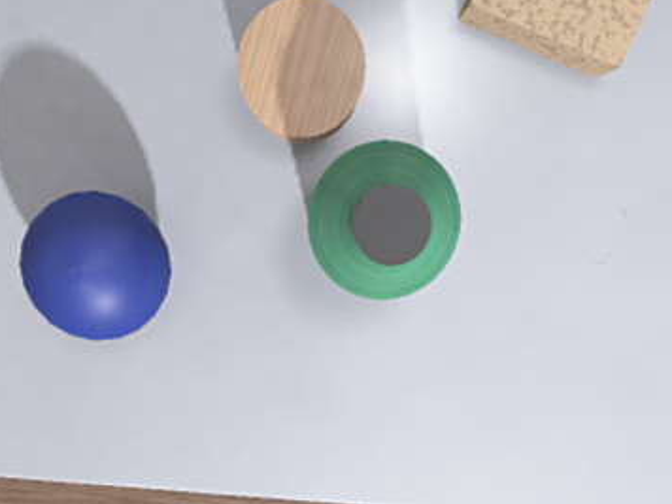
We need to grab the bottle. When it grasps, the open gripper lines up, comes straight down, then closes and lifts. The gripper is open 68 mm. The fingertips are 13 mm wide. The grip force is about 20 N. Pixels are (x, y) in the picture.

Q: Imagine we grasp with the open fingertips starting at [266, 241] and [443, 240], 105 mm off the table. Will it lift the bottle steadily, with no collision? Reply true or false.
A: true
